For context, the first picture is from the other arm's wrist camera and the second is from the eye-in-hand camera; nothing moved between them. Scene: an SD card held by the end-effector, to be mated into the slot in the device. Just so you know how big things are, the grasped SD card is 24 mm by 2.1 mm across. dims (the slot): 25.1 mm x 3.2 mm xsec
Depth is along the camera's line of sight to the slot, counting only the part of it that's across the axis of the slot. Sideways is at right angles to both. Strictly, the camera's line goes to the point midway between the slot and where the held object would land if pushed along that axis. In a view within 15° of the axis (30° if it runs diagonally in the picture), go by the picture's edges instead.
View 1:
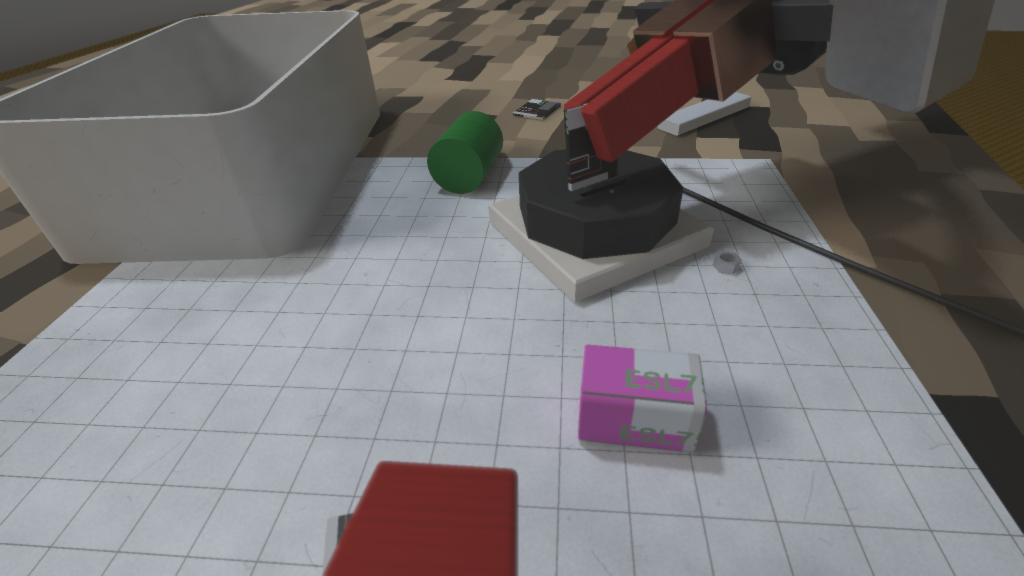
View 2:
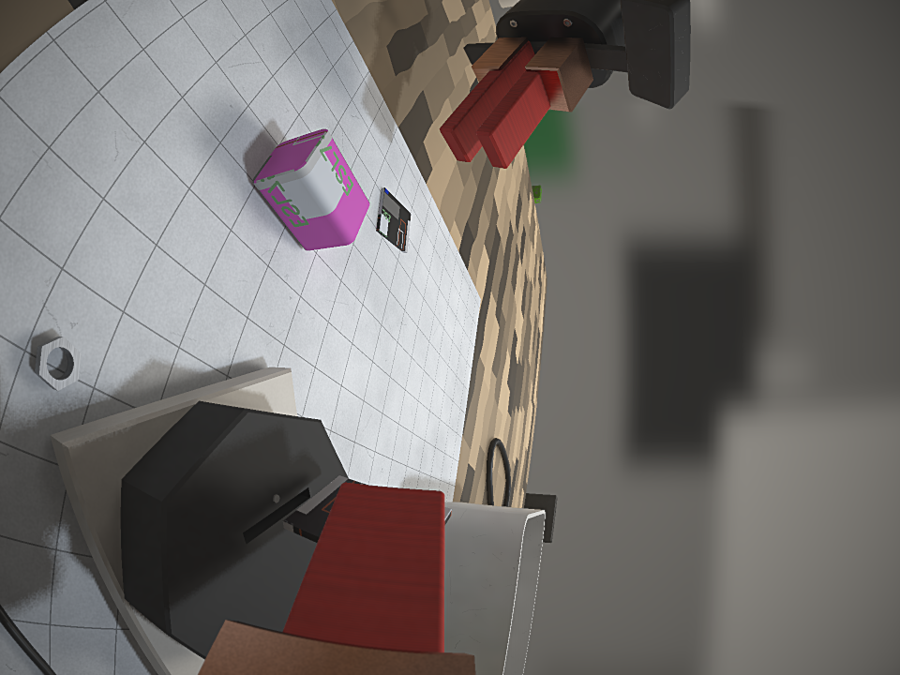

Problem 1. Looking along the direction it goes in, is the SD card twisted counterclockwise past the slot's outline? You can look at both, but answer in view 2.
Yes.

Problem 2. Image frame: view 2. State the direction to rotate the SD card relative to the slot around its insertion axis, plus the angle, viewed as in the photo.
clockwise, 2°

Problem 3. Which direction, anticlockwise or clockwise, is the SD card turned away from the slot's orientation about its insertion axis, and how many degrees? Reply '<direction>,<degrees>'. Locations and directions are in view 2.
anticlockwise,2

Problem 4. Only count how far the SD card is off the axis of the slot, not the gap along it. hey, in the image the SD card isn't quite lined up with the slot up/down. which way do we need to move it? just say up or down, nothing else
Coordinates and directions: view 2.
down

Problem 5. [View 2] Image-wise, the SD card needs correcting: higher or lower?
Lower

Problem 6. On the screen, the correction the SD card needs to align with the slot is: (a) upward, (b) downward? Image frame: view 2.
(b) downward

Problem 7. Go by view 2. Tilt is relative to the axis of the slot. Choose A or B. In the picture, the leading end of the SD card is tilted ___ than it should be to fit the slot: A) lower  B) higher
B

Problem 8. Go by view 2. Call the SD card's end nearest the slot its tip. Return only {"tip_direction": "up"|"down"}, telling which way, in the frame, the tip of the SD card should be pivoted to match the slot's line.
{"tip_direction": "down"}

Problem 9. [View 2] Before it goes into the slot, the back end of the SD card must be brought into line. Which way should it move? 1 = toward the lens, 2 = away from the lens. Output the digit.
1

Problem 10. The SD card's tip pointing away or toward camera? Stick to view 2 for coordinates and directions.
toward

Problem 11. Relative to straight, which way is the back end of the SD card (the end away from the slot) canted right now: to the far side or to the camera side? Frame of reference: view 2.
Far side

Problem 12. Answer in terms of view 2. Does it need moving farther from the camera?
No.

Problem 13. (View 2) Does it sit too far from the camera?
Yes.

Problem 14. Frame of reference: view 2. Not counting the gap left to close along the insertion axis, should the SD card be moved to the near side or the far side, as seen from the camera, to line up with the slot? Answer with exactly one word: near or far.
near
